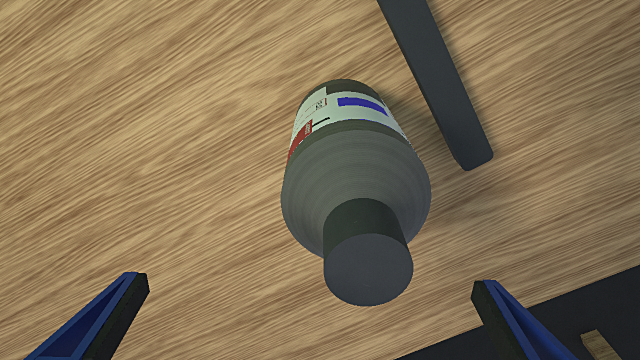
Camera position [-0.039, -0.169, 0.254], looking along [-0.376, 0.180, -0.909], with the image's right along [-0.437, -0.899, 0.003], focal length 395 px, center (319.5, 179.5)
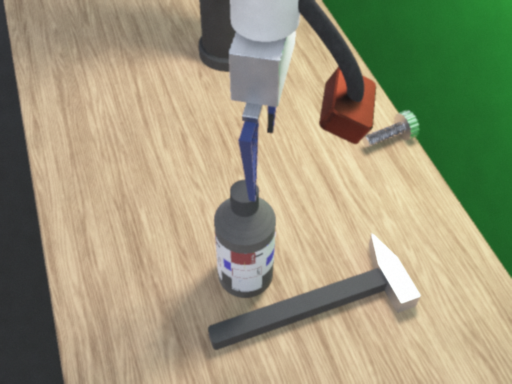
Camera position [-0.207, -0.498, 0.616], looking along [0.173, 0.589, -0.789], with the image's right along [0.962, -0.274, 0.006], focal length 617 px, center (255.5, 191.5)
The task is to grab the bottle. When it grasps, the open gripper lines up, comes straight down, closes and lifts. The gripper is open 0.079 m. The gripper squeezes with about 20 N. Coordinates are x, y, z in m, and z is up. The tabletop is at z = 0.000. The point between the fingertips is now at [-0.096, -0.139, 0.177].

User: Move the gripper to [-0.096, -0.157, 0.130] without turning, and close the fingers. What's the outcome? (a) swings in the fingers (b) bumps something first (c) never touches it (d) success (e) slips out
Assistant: c

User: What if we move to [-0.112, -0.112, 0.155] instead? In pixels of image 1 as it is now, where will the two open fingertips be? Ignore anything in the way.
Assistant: [135, 304] and [380, 309]

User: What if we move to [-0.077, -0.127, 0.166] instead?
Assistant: [83, 219] and [390, 226]
